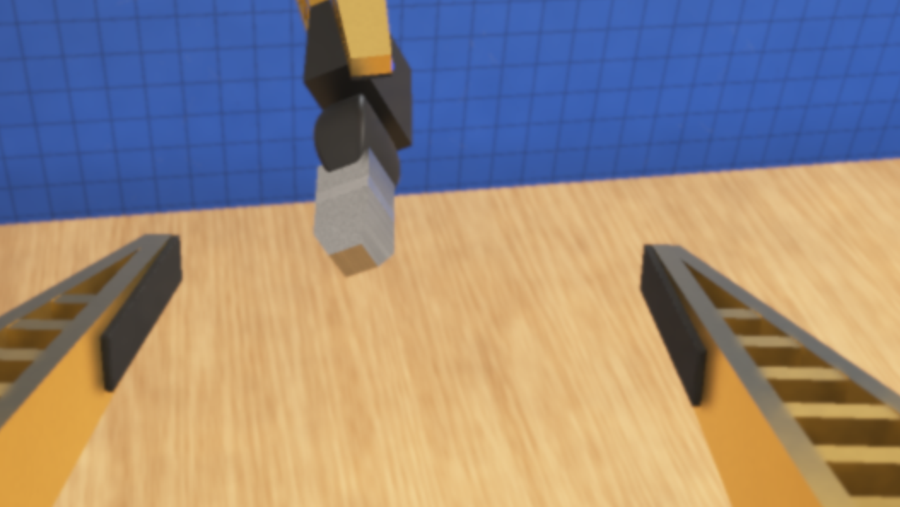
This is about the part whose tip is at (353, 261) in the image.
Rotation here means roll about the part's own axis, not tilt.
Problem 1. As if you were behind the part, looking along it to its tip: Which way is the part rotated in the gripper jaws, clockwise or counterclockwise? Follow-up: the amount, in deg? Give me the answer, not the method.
25.7° clockwise
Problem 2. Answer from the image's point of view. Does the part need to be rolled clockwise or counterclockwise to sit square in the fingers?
clockwise
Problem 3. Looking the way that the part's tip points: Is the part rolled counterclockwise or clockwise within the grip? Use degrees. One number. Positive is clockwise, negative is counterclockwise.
25.7
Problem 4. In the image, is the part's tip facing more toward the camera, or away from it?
toward
